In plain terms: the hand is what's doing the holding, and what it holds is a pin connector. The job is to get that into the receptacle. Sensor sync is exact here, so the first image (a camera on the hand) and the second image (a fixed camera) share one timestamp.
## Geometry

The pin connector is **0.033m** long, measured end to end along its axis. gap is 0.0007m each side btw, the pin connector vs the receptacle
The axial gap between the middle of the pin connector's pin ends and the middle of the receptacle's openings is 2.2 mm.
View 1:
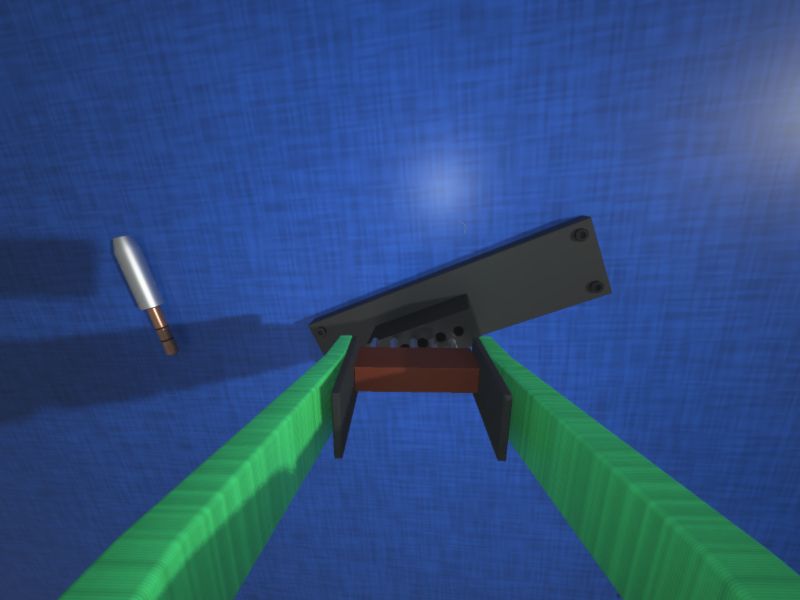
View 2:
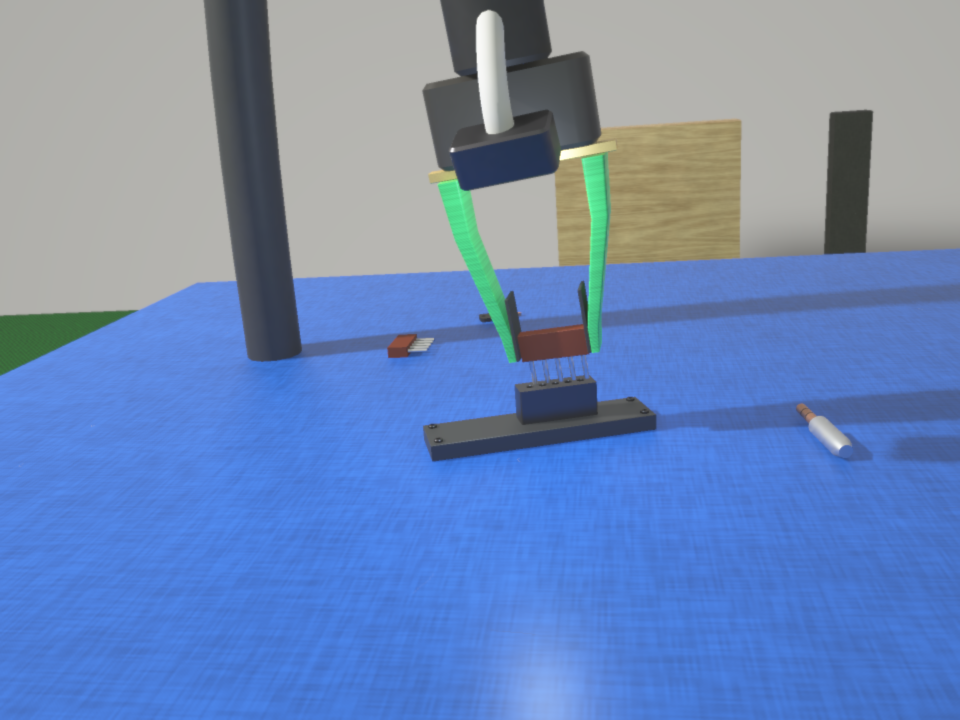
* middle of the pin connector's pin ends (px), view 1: (413, 341)
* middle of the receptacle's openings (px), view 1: (422, 343)
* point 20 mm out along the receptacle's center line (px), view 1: (419, 367)
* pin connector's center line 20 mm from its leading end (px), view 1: (415, 363)
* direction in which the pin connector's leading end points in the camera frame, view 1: [0.02, -0.27, 0.96]
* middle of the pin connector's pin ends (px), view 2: (561, 380)
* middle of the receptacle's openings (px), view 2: (555, 383)
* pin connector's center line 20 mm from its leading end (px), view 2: (555, 349)
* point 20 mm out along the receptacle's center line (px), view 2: (553, 351)
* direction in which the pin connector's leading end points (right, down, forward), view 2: [0.20, 0.93, 0.30]
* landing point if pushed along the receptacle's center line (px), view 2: (561, 384)
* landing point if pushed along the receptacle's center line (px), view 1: (413, 339)
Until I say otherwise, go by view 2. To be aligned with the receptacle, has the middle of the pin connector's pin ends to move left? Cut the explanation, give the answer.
yes
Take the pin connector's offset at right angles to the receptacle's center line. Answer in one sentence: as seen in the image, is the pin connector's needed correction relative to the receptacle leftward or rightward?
Its needed correction is leftward.
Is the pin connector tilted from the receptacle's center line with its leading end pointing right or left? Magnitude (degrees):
7° right
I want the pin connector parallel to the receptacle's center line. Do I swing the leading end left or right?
left
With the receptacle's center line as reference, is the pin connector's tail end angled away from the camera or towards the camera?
towards
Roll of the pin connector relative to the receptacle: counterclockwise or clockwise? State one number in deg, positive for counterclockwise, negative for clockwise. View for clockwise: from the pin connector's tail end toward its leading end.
-24
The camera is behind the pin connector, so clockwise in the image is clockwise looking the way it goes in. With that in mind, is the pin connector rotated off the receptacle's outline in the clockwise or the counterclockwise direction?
It's rotated off in the clockwise direction.
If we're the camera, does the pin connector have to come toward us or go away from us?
away from us
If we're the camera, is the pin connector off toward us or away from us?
toward us
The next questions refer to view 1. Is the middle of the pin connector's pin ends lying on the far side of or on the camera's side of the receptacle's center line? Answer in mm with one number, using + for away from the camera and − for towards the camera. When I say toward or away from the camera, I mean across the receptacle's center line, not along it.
-1.3
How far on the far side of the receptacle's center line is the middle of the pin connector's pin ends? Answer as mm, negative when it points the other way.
-1.3
